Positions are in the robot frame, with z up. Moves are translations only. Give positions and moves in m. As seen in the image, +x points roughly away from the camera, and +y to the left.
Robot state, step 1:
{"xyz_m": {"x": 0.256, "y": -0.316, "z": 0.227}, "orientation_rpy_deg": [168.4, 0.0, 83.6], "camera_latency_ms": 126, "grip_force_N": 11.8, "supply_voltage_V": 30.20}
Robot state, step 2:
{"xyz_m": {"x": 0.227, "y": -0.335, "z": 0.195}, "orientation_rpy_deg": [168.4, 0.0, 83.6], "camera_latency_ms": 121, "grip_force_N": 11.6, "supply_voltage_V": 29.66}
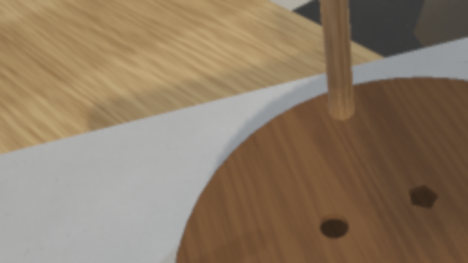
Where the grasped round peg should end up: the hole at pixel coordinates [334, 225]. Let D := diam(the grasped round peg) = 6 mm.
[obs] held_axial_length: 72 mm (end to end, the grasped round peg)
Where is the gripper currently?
{"x": 0.227, "y": -0.335, "z": 0.195}

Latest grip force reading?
11.6 N

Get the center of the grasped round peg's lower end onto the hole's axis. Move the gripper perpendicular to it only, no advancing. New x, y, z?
{"x": 0.218, "y": -0.332, "z": 0.195}

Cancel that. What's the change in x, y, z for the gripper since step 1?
{"x": -0.029, "y": -0.019, "z": -0.032}
